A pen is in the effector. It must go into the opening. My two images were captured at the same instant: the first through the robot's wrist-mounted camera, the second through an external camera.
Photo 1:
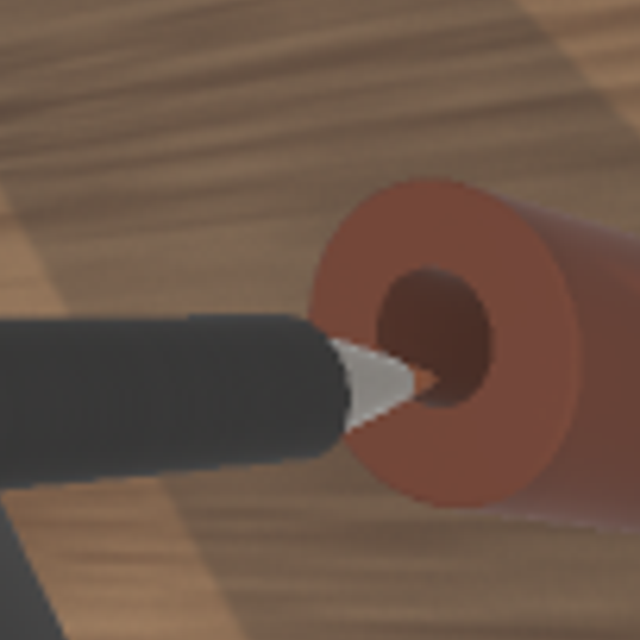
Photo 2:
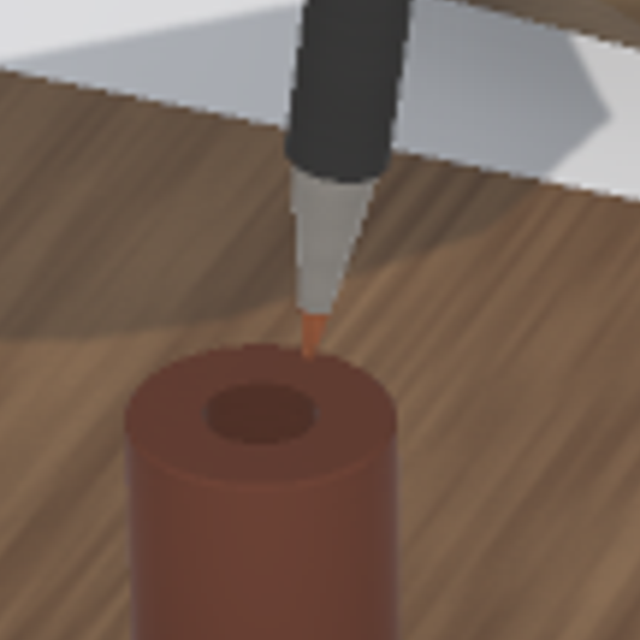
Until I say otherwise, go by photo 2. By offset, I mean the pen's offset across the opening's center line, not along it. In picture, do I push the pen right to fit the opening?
No
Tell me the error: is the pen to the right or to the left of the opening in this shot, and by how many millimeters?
To the right, 3.9 millimeters
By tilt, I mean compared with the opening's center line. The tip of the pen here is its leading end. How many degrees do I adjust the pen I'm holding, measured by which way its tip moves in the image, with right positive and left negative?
8°
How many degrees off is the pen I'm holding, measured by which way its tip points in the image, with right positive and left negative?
-8°
